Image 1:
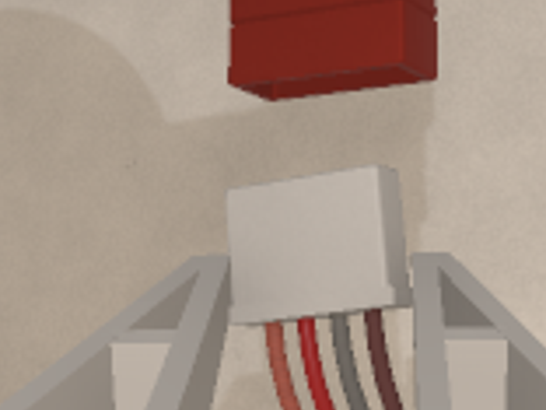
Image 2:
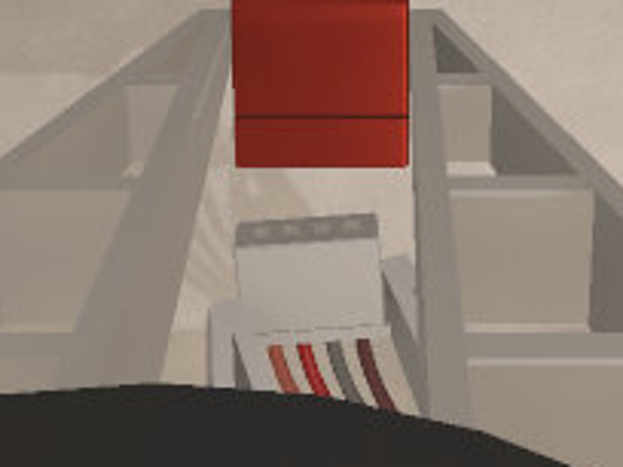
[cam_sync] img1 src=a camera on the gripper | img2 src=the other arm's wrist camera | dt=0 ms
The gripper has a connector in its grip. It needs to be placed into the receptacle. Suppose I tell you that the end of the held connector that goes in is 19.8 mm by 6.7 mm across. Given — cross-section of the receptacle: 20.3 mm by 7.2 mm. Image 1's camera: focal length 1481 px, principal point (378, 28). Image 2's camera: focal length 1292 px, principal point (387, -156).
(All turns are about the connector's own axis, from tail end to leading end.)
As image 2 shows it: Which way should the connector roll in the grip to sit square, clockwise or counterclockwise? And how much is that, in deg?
Counterclockwise, 24°
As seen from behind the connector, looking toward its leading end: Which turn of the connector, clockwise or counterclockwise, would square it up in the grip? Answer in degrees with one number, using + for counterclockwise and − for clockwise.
-24
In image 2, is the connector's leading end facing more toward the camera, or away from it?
Toward
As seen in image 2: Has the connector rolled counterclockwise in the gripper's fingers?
No
